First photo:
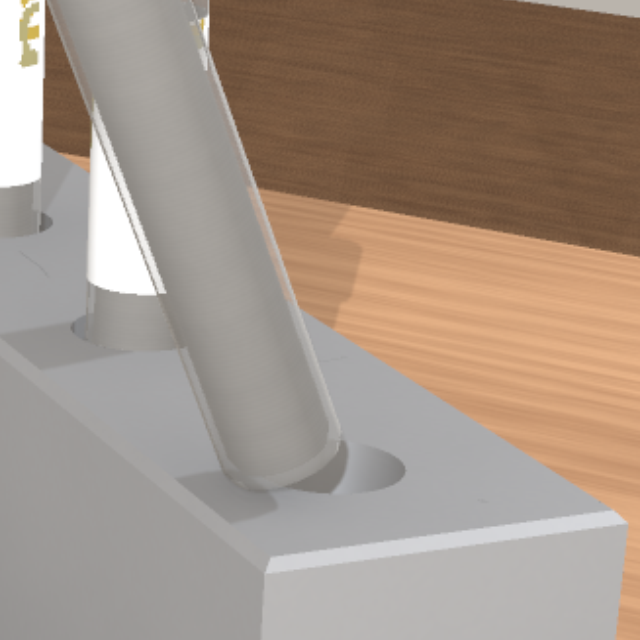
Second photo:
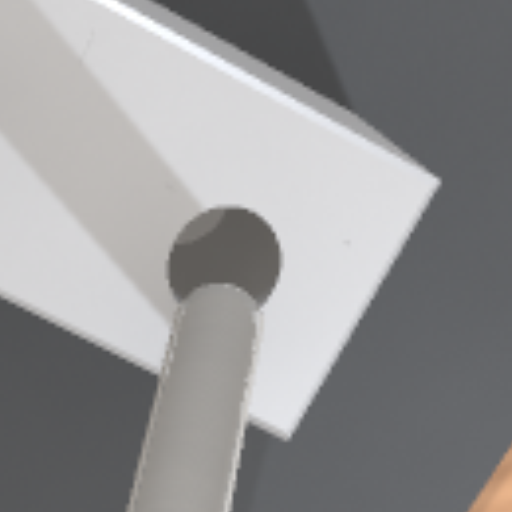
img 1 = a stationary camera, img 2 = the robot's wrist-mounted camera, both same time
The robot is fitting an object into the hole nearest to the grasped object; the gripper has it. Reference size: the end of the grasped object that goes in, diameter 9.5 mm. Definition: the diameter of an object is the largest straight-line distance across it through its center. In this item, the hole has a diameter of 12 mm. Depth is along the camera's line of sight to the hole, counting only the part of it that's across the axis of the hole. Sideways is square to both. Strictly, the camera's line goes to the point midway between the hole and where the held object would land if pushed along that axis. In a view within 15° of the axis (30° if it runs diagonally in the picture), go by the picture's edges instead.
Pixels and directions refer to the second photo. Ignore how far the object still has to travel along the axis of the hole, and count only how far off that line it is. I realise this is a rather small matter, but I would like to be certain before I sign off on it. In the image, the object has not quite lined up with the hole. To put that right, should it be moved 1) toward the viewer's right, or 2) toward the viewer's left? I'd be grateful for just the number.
1
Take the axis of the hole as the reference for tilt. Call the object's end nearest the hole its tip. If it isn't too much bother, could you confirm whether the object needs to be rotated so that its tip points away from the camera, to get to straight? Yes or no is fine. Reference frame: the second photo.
Yes
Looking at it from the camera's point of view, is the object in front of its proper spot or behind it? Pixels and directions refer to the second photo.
behind
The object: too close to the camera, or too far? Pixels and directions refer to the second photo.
Too far
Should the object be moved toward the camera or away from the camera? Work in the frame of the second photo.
toward the camera
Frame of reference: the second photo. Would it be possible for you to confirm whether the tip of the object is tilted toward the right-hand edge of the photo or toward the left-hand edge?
It is tilted toward the right-hand edge.
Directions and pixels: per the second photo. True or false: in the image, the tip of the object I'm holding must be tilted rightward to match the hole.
False
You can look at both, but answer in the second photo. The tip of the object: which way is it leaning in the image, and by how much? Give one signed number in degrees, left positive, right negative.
-20°
